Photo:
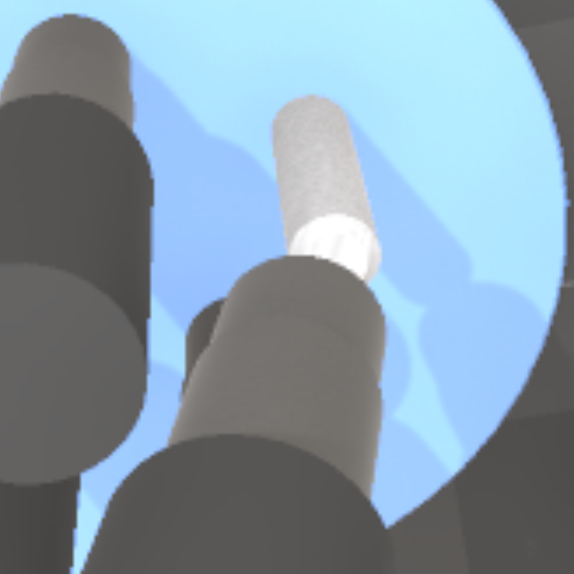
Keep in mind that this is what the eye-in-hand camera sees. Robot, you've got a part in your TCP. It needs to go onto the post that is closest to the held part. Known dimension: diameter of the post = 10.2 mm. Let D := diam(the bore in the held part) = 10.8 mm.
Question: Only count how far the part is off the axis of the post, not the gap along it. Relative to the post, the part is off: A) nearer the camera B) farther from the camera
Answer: A
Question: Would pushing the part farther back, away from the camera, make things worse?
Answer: No
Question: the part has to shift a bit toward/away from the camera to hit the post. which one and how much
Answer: away, 6.8 mm
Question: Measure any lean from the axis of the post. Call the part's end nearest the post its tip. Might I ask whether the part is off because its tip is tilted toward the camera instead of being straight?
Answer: No
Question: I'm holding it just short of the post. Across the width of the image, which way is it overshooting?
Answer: To the left.
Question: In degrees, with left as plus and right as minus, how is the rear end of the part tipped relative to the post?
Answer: +10°
